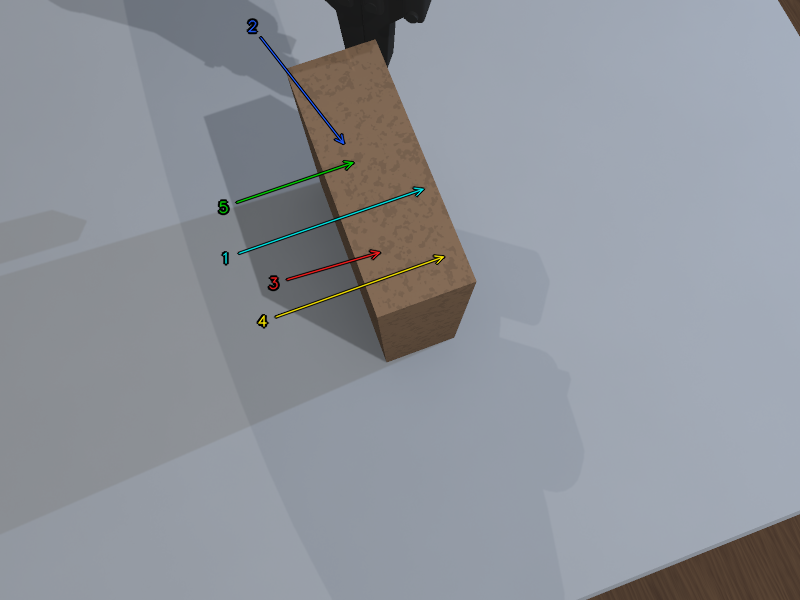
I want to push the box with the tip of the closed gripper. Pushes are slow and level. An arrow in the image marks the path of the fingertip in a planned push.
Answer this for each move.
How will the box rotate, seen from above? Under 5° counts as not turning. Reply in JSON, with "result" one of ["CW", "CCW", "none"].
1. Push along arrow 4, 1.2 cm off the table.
{"result": "CCW"}
